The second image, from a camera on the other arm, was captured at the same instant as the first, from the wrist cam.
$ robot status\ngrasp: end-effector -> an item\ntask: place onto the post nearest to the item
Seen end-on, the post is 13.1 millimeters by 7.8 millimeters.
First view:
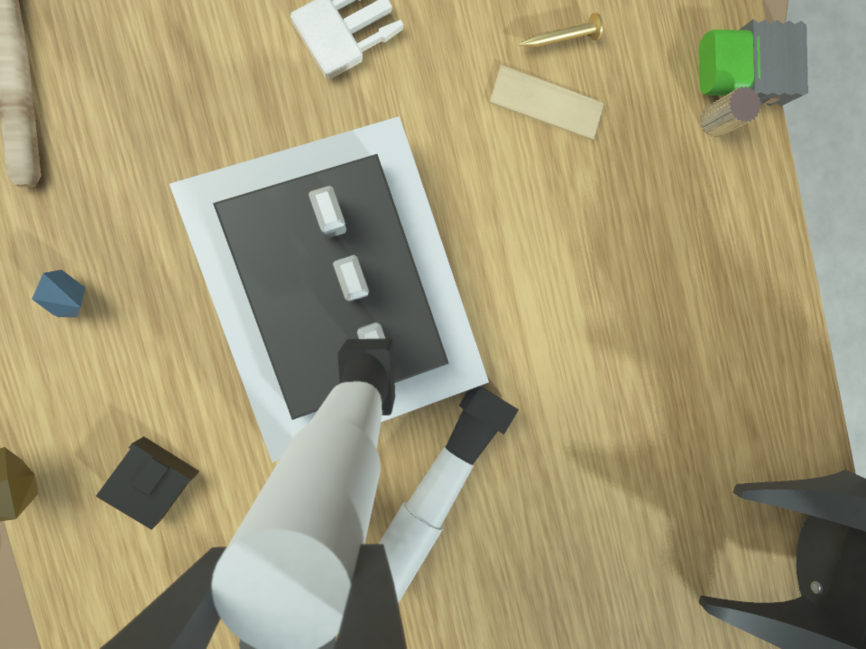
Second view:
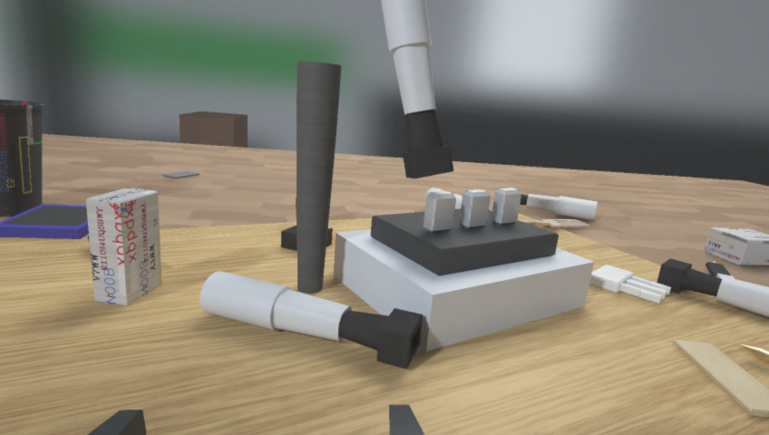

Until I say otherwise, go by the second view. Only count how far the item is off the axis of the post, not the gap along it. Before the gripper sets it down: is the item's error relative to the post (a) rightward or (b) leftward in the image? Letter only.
b
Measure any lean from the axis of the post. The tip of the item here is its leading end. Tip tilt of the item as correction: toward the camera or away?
As correction, the tip should be tilted 3° away from the camera.
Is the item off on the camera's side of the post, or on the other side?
the camera's side
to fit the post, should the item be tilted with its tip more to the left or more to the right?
left
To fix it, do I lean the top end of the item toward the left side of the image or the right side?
Right side
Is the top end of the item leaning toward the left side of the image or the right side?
Left side
